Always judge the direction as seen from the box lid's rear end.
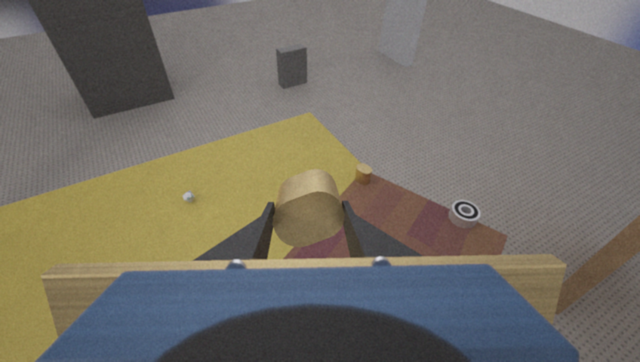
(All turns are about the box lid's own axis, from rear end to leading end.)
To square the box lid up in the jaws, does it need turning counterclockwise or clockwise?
Clockwise
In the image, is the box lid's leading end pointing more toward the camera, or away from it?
Away
